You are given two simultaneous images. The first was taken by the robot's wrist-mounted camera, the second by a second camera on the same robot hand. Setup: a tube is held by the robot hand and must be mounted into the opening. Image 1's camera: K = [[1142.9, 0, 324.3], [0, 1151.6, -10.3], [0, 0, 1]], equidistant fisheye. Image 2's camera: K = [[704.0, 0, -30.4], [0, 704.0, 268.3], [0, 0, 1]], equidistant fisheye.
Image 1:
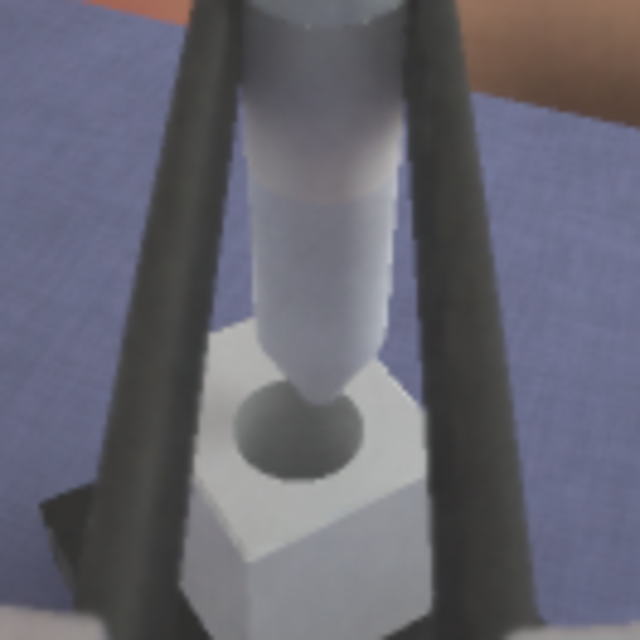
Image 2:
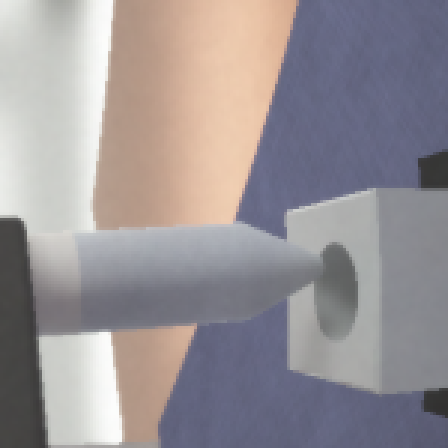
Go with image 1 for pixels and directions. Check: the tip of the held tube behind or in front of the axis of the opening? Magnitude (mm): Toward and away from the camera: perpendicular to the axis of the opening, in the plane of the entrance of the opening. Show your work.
Image 1: tip at [319, 393], opening at [298, 428]
Image 2: tip at [318, 266], opening at [334, 292]
Let g be the gap along the axis, d the offset away from image 1's camera, and s the offset to the right in image 1
s ≈ 3.1 mm
In image 1 it looks 5.5 mm out along the axis: 0.6 g + 0.8 d - 0.01 s = 5.5
In image 2 it looks 3.3 mm out along the axis: 0.88 g + 0.39 d - 0.26 s = 3.3
Solving: g = 2.4 mm, d = 5.1 mm
Final answer: 5.1 mm behind

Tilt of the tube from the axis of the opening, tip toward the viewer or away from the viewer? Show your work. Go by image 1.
If it were straight, the tube would be seen about 39° from end-on
It's seen about 36° from end-on
Its back end leans 39 - 36 = 3° toward the viewer, so its tip points away from the viewer
Final answer: Away

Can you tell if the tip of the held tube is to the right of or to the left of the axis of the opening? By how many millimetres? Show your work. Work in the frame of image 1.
Tip at [319, 393], opening at [298, 428]
Gap along the axis ≈ 2.4 mm
Pushed straight in, it lands at [319, 403]
Its miss has a component of 20.3 px to the right
Scale that way ≈ 6.45 px/mm
Offset = 20.3 / 6.45 = 3.1 mm
Final answer: 3.1 mm right
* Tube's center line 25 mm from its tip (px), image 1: [321, 289]
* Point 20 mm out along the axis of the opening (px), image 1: [299, 343]
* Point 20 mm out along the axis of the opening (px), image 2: [244, 295]
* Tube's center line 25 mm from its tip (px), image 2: [206, 274]
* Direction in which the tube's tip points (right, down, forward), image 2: [1.00, -0.06, 0.01]
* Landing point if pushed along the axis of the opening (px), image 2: [328, 265]

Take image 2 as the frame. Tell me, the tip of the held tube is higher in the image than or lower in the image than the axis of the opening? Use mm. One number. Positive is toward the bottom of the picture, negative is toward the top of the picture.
-5.4

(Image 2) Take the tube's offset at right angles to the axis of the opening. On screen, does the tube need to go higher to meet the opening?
No
